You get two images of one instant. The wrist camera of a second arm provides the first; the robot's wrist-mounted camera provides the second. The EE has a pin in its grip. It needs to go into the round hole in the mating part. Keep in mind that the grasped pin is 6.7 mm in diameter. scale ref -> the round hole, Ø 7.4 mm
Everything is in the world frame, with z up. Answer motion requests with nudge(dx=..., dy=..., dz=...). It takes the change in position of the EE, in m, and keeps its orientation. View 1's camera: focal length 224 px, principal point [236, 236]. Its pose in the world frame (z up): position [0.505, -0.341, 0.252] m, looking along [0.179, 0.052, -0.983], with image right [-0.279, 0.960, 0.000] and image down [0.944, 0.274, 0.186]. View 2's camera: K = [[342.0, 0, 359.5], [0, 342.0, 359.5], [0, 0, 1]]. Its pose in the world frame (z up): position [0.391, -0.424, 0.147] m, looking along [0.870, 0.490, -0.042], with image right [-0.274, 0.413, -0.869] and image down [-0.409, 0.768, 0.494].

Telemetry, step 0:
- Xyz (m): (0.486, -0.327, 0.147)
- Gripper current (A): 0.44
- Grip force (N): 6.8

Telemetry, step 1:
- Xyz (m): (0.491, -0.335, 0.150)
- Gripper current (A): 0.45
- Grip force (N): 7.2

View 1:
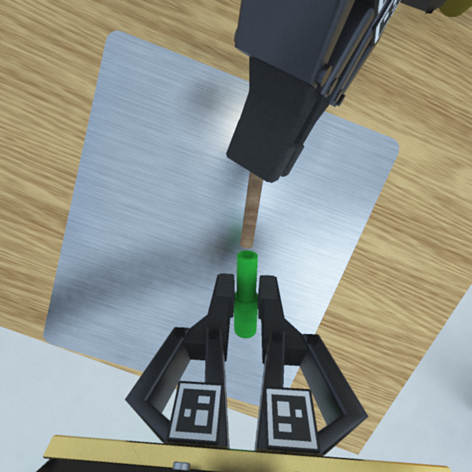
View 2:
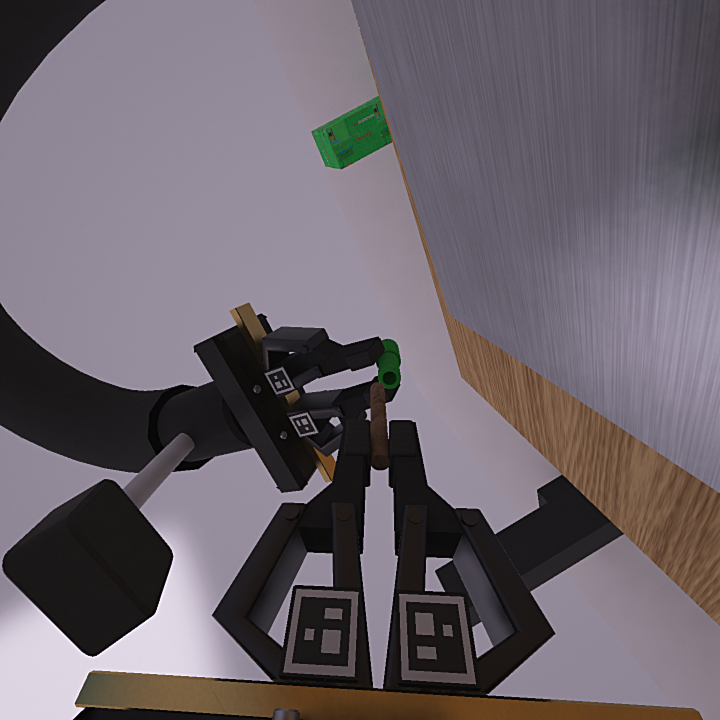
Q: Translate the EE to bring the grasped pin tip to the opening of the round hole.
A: nudge(dx=0.007, dy=0.003, dz=-0.008)

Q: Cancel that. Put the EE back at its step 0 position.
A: nudge(dx=-0.005, dy=0.008, dz=-0.003)

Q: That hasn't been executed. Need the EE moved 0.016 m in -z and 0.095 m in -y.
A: nudge(dx=0.000, dy=-0.095, dz=-0.016)

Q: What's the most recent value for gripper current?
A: 0.45 A
